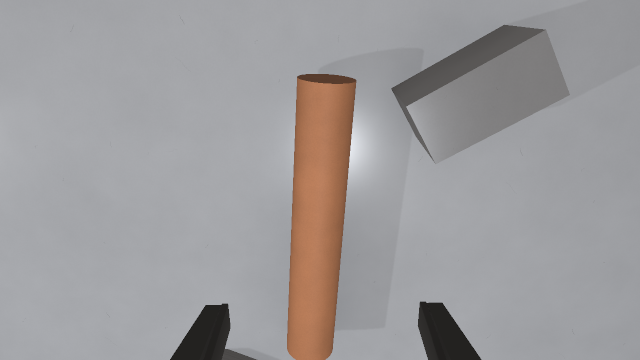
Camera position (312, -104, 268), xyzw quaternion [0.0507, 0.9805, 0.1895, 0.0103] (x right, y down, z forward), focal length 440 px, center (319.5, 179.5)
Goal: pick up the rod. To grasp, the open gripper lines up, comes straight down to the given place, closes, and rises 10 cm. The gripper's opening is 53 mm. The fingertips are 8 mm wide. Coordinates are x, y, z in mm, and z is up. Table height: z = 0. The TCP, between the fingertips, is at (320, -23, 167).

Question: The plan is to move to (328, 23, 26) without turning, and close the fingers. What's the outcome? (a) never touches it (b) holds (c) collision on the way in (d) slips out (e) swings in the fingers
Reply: d
